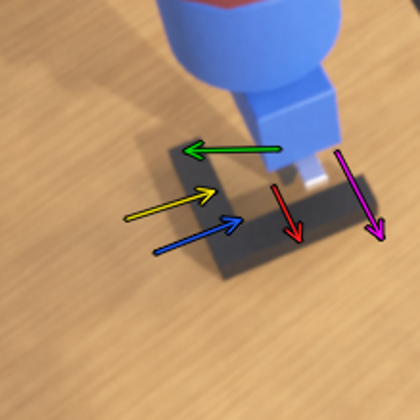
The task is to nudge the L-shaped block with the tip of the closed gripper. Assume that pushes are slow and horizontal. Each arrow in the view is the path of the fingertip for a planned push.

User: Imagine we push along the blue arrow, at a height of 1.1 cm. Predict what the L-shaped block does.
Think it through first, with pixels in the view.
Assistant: The push goes from (155, 252) to (239, 220).
In the view, it goes mostly right.
The center of mass is at (258, 213).
The push's line passes through the center of mass.
Pushing right, through the center of mass, slides it with almost no turn.
Answer: It slides along with almost no turn.
